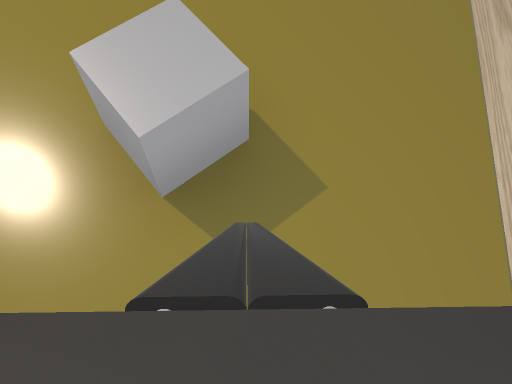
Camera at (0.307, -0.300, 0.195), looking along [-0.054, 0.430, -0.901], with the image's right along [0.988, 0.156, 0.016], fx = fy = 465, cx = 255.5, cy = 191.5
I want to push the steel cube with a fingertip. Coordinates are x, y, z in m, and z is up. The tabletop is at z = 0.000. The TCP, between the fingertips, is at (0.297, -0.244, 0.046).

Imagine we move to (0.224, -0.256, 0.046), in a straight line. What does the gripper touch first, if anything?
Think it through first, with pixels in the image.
Path of the gripper's tip: (246, 230) to (25, 232)
Height above the table: 0.046 m to 0.046 m
Nothing is in the way.
Answer: Nothing
